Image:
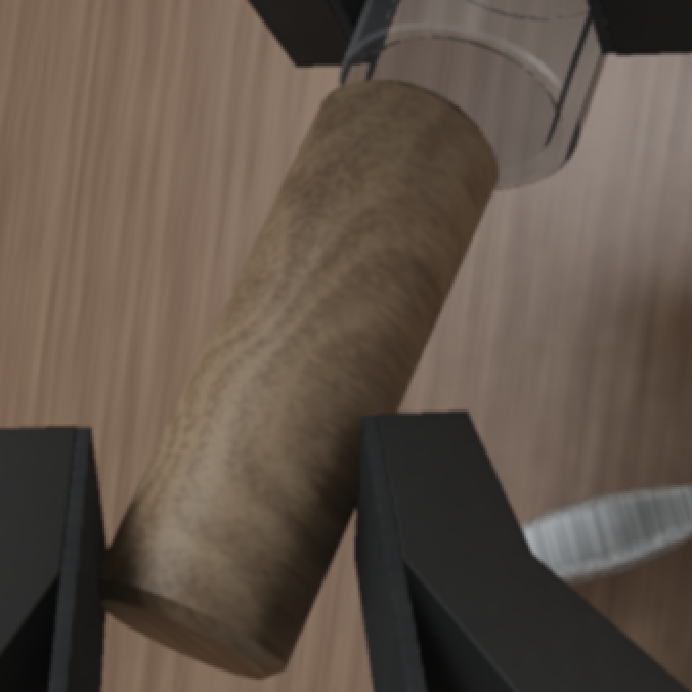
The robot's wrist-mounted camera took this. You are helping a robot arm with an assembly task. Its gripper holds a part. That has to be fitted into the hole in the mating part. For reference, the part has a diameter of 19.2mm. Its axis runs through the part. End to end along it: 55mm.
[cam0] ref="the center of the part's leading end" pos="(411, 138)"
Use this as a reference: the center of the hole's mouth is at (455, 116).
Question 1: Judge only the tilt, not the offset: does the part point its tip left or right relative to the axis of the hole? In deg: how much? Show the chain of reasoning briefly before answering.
Tip at (411, 138)
50 mm back along its center line: (206, 588)
If it were straight, that would be at (241, 601)
The difference has a component of 37.6 px left
At about 11.02 px/mm, that's 37.6 / 11.02 = 3.4 mm
Its rear end leans asin(3.4 / 50) = 4° that way, so its tip points right
Answer: Right, 4°
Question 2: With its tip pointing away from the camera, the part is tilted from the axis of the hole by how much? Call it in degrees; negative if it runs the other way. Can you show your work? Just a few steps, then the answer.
Tip at (411, 138)
50 mm back along its center line: (206, 588)
If it were straight, that would be at (241, 601)
The difference has a component of 0.8 px away from the camera
At about 2.28 px/mm, that's 0.8 / 2.28 = 0.4 mm
Its rear end leans asin(0.4 / 50) = 0° that way
Answer: 0
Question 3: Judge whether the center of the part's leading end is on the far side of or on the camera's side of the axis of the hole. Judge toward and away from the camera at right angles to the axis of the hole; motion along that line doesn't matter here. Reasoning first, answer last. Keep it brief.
Tip at (411, 138), hole at (455, 116)
Gap along the axis ≈ 3.0 mm
Pushed straight in, it lands at (420, 113)
Its miss has a component of 8.8 px away from the camera
Scale that way ≈ 6.26 px/mm
Offset = 8.8 / 6.26 = 1.4 mm
Answer: Far side
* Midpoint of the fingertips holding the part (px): (229, 492)
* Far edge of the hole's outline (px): (434, 169)
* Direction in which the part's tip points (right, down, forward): [0.40, -0.89, 0.21]
